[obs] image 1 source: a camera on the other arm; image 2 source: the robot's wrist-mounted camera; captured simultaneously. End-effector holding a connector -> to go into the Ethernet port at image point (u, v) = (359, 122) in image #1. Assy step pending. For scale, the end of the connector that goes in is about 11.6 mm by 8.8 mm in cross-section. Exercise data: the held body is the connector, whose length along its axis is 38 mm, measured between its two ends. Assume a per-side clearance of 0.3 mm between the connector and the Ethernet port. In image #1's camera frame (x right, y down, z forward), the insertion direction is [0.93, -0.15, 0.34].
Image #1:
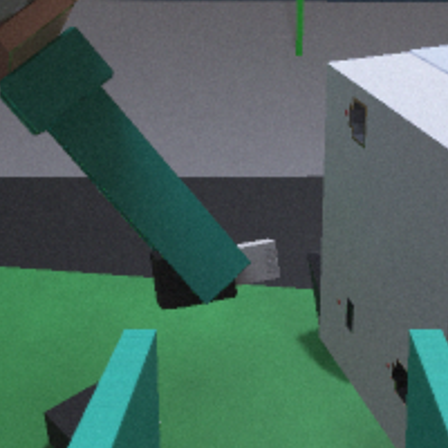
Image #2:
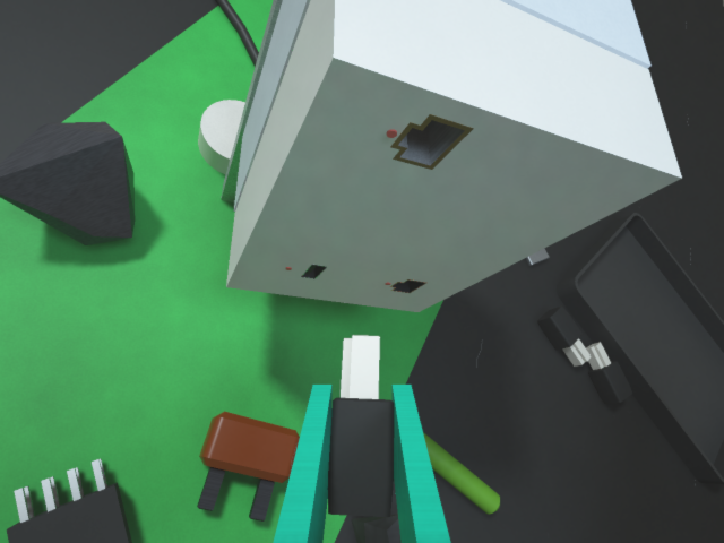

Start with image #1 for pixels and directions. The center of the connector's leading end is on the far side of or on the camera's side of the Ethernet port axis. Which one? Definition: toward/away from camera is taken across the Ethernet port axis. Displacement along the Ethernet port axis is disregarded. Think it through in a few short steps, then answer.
Image #1: leading end at [274, 257], Ethernet port at [359, 122]
Image #2: leading end at [365, 341], Ethernet port at [431, 144]
Let g be the gap along the axis, d the offset away from image #1's camera, and s the offset downward in image #1
s ≈ 37.1 mm
In image #1 it looks 33.4 mm out along the axis: 0.9 g + 0.43 d - 0.04 s = 33.4
In image #2 it looks -19.5 mm across the axis (right is positive): -1.0 d - 0.07 s = -19.5
Solving: g = 30.7 mm, d = 16.9 mm
Final answer: far side
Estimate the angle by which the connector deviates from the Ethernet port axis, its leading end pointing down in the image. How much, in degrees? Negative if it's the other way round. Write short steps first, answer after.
Leading end at [274, 257]
30 mm back along its center line: [182, 275]
If it were straight, that would be at [183, 277]
The difference has a component of 2.0 px up in the image
At about 3.29 px/mm, that's 2.0 / 3.29 = 0.6 mm
Its tail end leans asin(0.6 / 30) = 1° that way, so its leading end points down in the image
Final answer: 1
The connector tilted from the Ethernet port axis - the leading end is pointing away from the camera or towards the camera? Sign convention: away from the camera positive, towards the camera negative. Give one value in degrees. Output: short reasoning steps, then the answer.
If it were straight, the connector would be seen about 72° from end-on
It's seen about 74° from end-on
Its tail end leans 74 - 72 = 2° away from the camera, so its leading end points towards the camera
Final answer: -2
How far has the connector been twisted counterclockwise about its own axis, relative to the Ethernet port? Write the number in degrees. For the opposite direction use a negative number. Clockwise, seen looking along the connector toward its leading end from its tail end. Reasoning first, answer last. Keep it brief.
Across its leading end, its midline runs from [272, 239] to [276, 275]
Matched to the Ethernet port, that would run from [274, 242] to [274, 273]
So it's rolled about 24° counterclockwise
Final answer: 24
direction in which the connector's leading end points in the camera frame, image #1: [0.94, -0.13, 0.30]
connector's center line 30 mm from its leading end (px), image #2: [360, 471]
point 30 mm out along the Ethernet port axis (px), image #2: [441, 288]
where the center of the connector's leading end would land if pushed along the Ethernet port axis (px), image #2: [365, 233]
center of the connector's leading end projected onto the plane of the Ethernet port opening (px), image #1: [359, 239]
